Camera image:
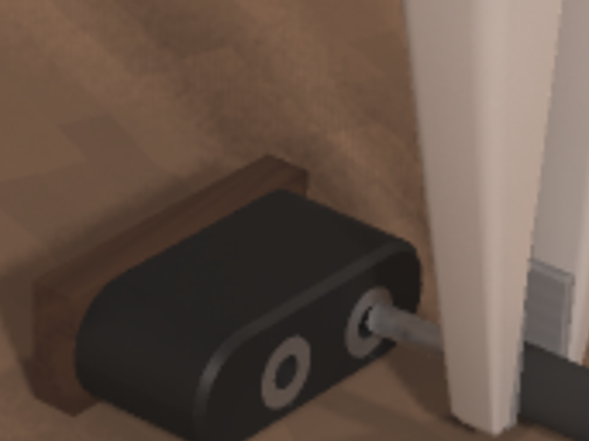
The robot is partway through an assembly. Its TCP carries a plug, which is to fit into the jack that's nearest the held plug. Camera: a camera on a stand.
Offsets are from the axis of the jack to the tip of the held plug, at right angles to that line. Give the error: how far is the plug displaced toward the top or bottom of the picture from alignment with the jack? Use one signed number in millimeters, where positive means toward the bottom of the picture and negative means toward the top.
-1.0 mm
